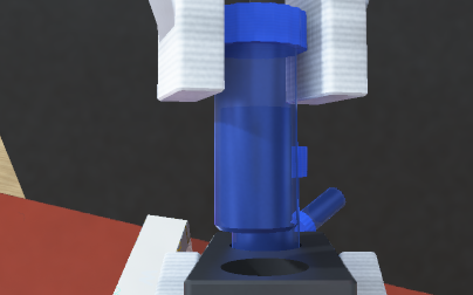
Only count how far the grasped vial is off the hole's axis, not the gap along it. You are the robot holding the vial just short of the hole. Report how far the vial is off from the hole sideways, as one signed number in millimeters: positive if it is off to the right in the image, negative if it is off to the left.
-1.7 mm

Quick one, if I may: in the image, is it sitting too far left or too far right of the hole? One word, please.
left

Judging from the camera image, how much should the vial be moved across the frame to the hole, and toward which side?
1.7 mm toward the right
